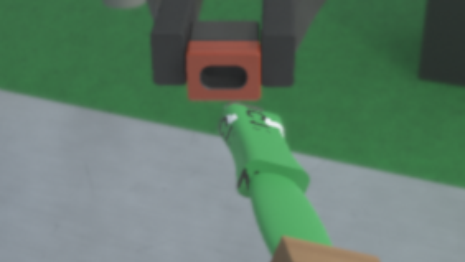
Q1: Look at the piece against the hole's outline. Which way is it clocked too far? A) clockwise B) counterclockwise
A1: A
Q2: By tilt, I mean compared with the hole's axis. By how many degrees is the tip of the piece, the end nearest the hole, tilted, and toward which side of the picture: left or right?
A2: 10° to the left
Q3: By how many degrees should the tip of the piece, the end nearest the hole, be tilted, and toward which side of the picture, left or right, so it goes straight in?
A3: 10° to the right
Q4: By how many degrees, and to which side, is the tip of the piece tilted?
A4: 10° to the left
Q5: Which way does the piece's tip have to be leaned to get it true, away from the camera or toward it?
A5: Toward
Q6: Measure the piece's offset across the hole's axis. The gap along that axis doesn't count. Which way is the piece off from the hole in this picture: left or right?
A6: right
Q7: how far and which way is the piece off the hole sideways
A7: 5.4 mm right
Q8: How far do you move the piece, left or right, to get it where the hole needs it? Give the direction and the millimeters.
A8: 5.4 mm left
